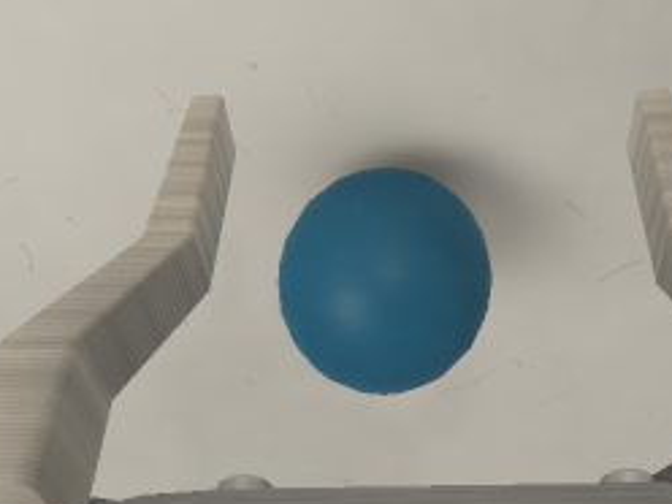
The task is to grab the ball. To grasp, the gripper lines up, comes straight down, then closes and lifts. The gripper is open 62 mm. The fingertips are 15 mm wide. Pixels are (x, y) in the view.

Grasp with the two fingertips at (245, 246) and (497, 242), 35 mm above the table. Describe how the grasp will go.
It slips out as the fingers close.
